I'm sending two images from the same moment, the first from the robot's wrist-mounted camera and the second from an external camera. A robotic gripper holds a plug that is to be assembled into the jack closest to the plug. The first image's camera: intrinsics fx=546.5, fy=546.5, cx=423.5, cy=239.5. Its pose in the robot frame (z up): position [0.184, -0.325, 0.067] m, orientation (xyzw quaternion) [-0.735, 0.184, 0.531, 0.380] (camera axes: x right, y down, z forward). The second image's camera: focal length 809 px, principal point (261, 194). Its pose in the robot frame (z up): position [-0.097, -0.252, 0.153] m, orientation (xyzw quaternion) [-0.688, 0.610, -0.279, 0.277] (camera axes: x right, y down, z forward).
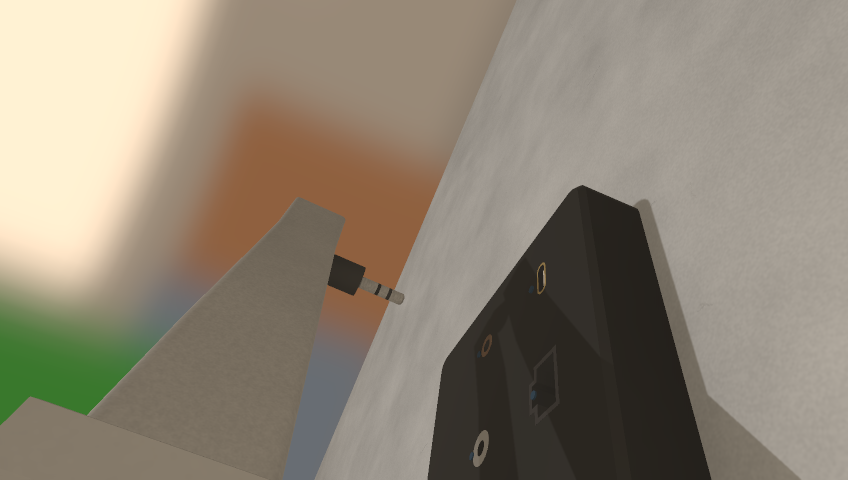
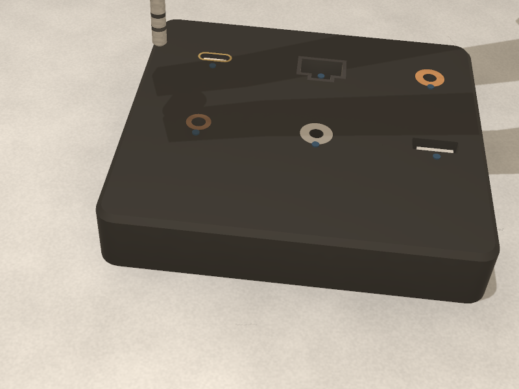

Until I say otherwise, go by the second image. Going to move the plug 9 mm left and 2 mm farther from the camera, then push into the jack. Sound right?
Not yet. That move goes the wrong way. Tilt the plug's tail end 2.9° closer to the camera, pivoting on its tip. Move the plug 9 mm right and 2 mm farther from the camera. Then push it straight in.
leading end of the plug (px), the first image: (402, 300)
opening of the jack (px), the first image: (486, 345)
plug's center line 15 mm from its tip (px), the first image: (356, 280)
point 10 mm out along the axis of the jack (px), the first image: (454, 333)
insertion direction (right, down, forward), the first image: [0.92, 0.36, 0.15]
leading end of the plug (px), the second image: (159, 43)
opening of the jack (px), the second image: (198, 121)
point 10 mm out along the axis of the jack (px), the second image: (198, 91)
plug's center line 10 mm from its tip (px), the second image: (157, 6)
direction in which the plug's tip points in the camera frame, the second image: [-0.04, 0.76, 0.65]
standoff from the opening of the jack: 26 mm
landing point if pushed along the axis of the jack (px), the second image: (163, 127)
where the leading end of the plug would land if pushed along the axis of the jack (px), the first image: (482, 330)
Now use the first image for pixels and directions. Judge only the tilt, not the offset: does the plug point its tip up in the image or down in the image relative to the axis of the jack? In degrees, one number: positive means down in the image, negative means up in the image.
2.4
